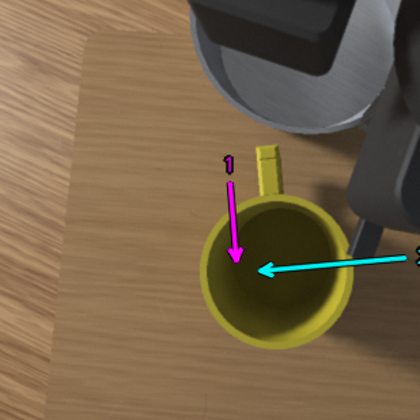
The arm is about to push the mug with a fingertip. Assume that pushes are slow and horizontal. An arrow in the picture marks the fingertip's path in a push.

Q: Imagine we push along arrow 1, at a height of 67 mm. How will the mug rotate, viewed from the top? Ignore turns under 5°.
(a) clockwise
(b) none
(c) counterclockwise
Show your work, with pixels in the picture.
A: The push goes from (230, 183) to (236, 260).
In the picture, it goes mostly down.
The center of mass is at (278, 252).
The push's line passes left of the center of mass.
Pushing down, left of the center of mass, turns it counterclockwise.
Answer: c
